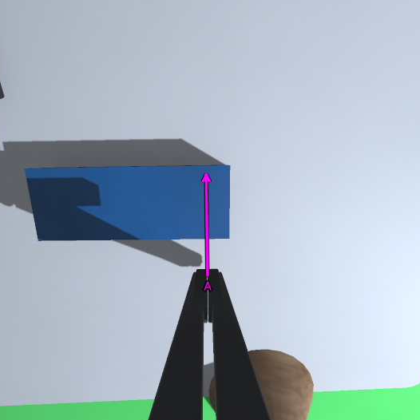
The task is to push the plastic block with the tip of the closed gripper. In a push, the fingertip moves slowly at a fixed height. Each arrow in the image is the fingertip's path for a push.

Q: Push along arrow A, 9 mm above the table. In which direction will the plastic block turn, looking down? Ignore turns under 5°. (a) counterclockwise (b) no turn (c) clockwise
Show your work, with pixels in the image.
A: The push goes from (207, 275) to (206, 174).
In the image, it goes mostly up.
The center of mass is at (137, 200).
The push's line passes right of the center of mass.
Pushing up, right of the center of mass, turns it counterclockwise.
Answer: a
